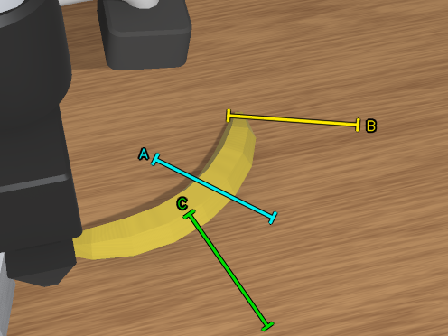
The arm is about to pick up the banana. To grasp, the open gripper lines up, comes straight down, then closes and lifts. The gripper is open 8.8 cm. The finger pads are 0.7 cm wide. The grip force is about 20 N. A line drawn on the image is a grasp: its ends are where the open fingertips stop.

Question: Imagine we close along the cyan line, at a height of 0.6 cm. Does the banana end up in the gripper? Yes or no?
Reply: Yes
